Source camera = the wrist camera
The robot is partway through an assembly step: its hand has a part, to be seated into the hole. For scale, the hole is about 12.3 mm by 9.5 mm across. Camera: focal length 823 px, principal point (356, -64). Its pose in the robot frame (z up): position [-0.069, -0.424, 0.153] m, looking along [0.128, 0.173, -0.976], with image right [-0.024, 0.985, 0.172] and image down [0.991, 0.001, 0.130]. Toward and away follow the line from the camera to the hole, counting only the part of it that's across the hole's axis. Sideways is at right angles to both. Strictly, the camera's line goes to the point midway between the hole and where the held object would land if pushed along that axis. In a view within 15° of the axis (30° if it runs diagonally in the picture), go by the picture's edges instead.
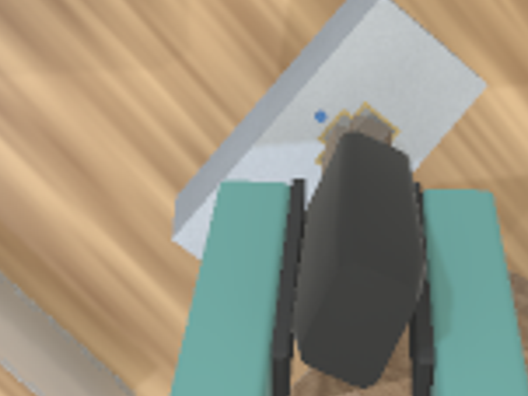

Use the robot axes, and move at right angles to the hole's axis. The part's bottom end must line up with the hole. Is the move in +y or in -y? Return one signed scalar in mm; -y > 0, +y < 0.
0.0
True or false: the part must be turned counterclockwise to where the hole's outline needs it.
False
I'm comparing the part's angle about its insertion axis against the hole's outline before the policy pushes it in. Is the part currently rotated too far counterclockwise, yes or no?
Yes.
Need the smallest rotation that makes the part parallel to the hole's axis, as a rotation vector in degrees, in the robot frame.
[-10, 0, 0]
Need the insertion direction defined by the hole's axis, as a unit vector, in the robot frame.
[0.00, 0.00, -1.00]
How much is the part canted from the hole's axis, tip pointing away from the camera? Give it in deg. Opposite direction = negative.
4
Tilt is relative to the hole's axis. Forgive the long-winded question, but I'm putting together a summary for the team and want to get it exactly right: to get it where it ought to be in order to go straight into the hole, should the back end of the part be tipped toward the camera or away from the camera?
Away
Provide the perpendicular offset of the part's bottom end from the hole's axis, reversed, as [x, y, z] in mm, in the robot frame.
[-0.1, 0.0, 0.0]
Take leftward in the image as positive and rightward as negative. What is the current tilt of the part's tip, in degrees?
-9°
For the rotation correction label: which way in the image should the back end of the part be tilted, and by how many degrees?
Right, 9°
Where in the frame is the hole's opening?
(357, 145)
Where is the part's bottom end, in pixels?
(358, 148)
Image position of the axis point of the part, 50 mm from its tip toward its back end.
(358, 318)
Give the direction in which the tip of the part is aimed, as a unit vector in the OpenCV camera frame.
[0.00, -0.13, 0.99]
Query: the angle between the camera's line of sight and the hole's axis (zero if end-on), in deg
24°
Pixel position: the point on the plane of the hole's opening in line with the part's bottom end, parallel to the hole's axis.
(357, 146)
